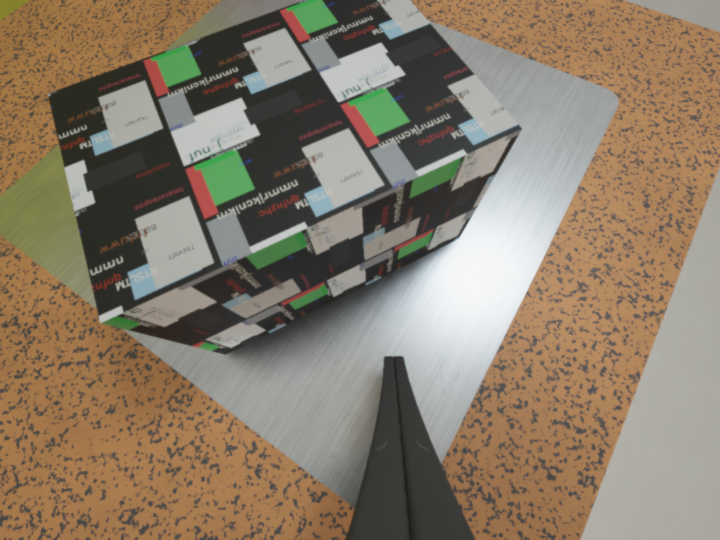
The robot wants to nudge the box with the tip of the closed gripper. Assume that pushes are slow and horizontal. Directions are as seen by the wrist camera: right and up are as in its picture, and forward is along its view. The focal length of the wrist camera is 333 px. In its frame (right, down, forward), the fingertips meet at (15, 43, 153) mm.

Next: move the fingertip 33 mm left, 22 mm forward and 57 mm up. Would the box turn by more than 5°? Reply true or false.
false

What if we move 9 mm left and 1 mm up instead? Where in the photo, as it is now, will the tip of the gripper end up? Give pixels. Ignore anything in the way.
(374, 360)

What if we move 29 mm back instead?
(401, 384)
